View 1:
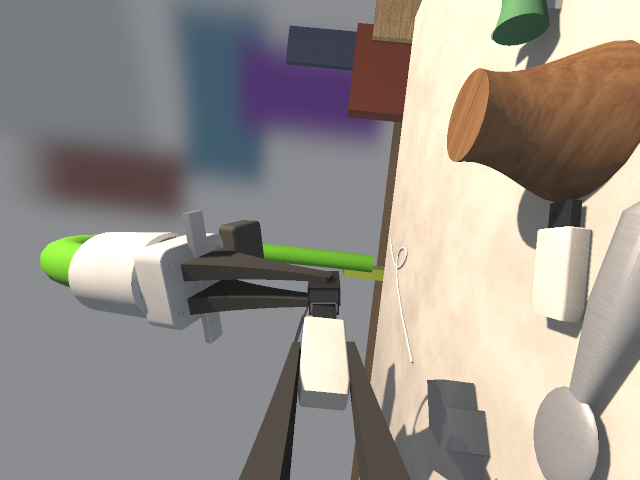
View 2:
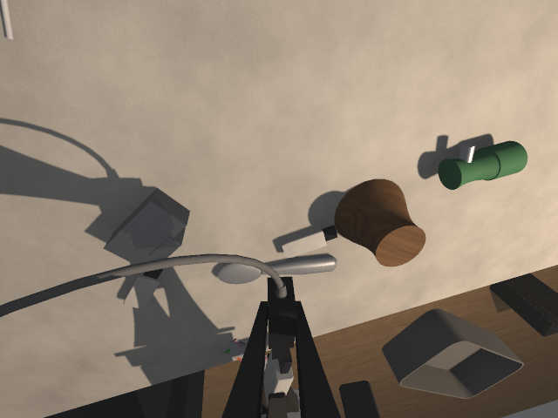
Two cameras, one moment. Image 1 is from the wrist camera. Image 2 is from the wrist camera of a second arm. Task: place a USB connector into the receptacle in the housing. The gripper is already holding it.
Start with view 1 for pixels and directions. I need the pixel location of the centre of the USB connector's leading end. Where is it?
[323, 309]

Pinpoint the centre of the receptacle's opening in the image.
[323, 308]

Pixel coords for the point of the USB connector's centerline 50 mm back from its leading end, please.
[323, 399]

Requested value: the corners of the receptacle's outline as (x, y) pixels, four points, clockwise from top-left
[312, 304], [335, 303], [335, 312], [312, 312]

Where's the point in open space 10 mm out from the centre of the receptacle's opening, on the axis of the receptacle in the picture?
[323, 317]

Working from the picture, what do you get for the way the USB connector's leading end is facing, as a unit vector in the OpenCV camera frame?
[0.01, -0.41, 0.91]

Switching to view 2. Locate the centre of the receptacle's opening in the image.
[279, 343]

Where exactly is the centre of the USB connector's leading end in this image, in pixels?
[286, 351]

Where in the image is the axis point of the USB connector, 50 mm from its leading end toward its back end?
[271, 391]

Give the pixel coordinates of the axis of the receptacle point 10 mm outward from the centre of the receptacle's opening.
[279, 353]

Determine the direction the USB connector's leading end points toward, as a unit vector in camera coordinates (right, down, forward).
[0.18, -0.82, -0.54]

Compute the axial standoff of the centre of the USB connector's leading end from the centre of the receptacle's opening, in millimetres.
8 mm

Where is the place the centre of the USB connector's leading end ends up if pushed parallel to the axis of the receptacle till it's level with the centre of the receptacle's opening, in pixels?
[286, 342]

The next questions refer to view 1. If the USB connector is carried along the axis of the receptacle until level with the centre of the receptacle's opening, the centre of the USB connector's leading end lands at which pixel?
[323, 301]

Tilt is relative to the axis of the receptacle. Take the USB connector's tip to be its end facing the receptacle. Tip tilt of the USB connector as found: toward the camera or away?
As found, the tip is tilted 9° toward the camera.

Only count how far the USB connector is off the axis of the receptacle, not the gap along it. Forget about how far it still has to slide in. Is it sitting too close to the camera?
Yes

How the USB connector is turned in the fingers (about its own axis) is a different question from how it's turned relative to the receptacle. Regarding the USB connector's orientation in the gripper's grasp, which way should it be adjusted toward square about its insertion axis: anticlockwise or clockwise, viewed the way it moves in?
Anticlockwise

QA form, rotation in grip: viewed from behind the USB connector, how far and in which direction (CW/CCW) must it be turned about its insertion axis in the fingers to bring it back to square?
7° CCW

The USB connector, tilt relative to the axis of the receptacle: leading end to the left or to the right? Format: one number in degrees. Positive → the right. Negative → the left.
-1

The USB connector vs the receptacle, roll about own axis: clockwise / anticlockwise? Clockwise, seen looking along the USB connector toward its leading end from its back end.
Clockwise

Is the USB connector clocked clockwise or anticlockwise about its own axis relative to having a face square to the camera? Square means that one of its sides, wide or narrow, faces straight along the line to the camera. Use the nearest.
Clockwise

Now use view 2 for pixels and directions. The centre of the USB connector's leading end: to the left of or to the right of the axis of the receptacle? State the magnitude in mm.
Right, 4 mm

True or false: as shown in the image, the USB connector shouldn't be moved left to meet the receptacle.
False
